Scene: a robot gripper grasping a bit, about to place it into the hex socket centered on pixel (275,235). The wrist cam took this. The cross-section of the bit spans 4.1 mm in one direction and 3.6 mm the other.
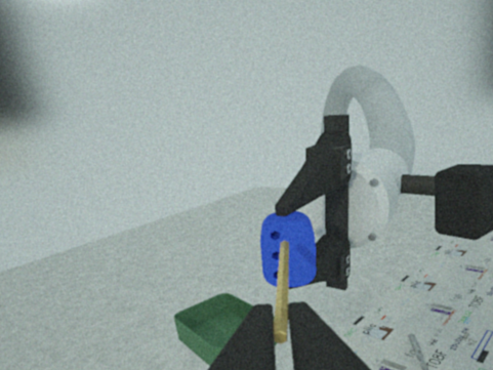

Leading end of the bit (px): (284, 244)
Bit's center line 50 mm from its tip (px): (281, 307)
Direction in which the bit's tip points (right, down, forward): [0.11, -0.35, 0.93]
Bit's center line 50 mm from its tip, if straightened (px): (288, 309)
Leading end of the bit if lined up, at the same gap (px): (275, 248)
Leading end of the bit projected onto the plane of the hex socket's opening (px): (284, 232)
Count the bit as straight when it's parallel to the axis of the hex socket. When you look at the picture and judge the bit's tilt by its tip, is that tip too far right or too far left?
The tip is too far right.
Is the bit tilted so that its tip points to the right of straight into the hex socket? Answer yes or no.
yes
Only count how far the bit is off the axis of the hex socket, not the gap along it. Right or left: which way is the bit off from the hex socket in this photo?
It's off to the right.
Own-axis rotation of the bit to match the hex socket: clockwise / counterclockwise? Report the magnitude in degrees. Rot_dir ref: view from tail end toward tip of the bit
Unclear from this view: probably between 23° clockwise and 6° counterclockwise. I'd look again from closer, or from another side.
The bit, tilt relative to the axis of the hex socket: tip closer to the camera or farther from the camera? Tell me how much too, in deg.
Farther, 1°
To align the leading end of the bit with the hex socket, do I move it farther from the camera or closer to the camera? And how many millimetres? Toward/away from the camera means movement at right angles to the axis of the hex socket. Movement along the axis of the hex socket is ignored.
Farther, 1.6 mm
